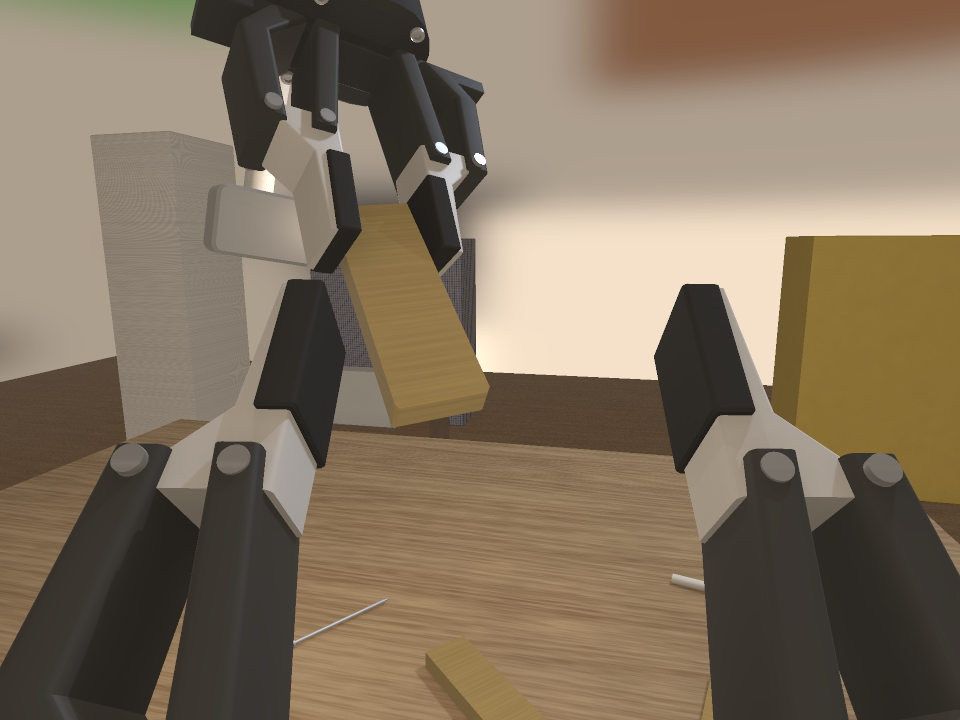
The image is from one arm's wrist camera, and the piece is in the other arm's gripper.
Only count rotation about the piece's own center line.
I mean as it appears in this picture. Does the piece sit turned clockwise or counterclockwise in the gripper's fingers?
counterclockwise
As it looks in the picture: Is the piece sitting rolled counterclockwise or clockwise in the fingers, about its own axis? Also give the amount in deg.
counterclockwise, 18°
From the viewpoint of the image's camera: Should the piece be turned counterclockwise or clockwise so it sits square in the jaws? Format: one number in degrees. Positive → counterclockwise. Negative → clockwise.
-18
